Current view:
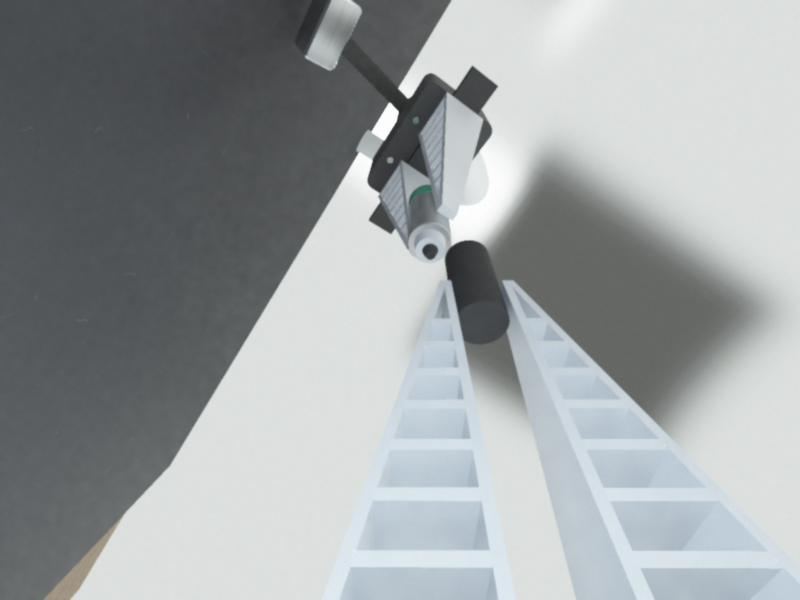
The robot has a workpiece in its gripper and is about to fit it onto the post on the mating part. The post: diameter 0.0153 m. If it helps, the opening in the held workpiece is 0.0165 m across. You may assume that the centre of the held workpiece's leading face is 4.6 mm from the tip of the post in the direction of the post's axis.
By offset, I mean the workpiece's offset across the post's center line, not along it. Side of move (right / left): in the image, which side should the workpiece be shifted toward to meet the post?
Left
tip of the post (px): (430, 255)
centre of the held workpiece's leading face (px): (466, 259)
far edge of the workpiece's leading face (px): (468, 277)
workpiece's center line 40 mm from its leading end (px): (479, 312)
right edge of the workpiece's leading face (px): (489, 256)
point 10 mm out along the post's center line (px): (430, 266)
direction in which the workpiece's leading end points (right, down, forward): [0.01, -0.58, 0.82]
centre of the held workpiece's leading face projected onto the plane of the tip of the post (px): (465, 254)
